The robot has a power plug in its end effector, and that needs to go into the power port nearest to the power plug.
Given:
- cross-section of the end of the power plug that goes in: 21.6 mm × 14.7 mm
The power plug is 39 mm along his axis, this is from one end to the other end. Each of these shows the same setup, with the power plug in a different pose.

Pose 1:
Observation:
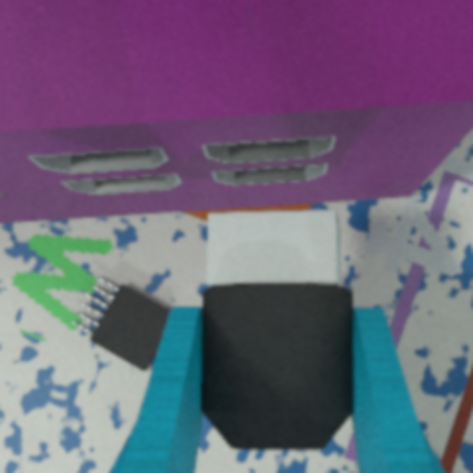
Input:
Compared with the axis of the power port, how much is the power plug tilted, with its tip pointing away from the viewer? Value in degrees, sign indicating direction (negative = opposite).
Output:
3
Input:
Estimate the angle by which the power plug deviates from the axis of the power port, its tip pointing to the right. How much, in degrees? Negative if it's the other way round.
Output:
4
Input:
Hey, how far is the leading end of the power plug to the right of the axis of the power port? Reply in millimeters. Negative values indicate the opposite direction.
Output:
1
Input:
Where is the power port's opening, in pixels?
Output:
(269, 151)
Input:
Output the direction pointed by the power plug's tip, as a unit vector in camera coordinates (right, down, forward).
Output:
[0.01, -0.98, 0.21]
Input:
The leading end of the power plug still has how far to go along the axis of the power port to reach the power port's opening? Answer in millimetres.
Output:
13 mm

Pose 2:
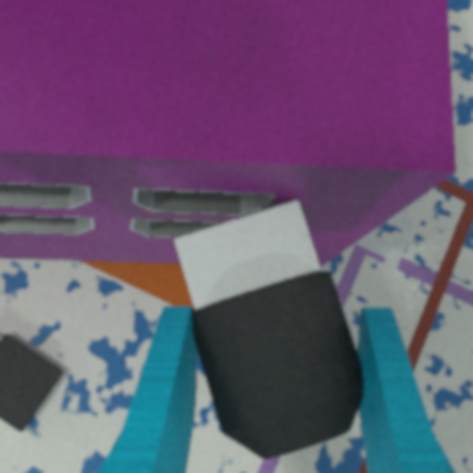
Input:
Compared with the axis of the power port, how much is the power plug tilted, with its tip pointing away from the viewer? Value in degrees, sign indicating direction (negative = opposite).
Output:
-2
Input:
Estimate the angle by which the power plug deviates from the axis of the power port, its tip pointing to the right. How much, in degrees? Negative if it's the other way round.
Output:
-18
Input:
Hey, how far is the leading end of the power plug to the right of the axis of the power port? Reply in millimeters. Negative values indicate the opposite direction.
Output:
6
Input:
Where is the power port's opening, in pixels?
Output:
(201, 202)
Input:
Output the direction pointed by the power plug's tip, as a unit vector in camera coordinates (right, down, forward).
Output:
[-0.30, -0.94, 0.17]
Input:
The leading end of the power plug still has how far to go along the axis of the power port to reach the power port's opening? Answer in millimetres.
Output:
3 mm
